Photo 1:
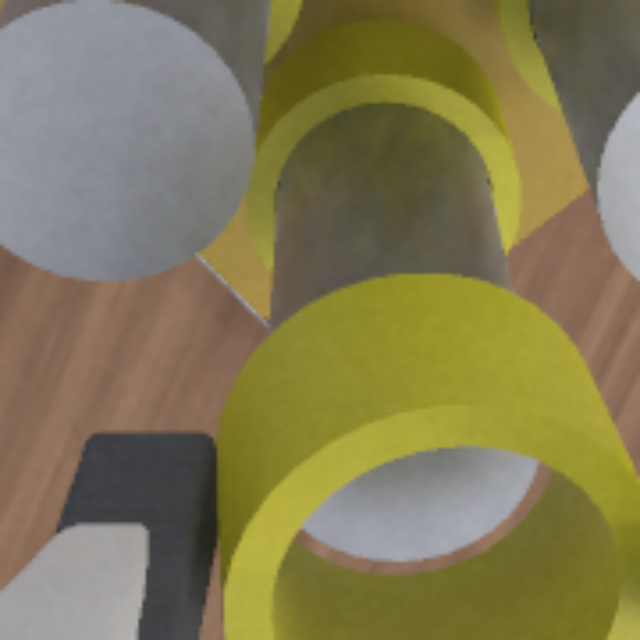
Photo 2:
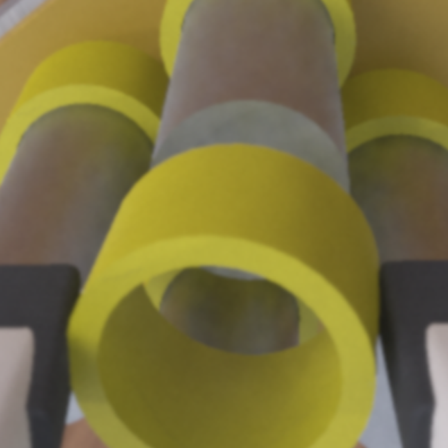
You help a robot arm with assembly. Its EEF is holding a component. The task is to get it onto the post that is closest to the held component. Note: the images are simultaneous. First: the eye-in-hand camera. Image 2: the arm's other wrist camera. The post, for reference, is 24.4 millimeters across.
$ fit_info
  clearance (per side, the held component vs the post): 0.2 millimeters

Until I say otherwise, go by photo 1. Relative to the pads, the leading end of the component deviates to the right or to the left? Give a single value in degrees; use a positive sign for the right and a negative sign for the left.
-8

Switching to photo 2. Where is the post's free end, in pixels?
x=248, y=192

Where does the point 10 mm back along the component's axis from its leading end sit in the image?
x=231, y=314

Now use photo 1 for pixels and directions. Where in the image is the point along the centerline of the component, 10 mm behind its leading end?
x=428, y=517

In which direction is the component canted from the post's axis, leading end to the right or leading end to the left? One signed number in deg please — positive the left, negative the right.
5

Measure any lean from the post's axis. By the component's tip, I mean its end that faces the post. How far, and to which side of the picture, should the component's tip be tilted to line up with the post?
5° to the right

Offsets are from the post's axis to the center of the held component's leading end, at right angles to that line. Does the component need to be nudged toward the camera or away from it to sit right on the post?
Away from it

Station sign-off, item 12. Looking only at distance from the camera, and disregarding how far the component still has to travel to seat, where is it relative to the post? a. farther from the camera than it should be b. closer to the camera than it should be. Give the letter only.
b

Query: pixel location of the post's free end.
x=401, y=442

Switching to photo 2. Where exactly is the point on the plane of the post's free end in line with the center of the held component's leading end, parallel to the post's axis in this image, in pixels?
x=245, y=227

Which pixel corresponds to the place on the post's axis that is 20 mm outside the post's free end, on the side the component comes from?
x=243, y=285

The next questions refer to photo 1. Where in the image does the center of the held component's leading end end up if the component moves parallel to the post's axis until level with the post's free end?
x=405, y=392

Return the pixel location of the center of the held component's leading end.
x=410, y=445

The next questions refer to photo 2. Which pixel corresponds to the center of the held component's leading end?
x=243, y=264

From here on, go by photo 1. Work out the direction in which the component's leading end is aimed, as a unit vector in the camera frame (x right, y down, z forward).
[-0.14, -0.34, 0.93]

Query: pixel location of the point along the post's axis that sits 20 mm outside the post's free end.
x=412, y=588
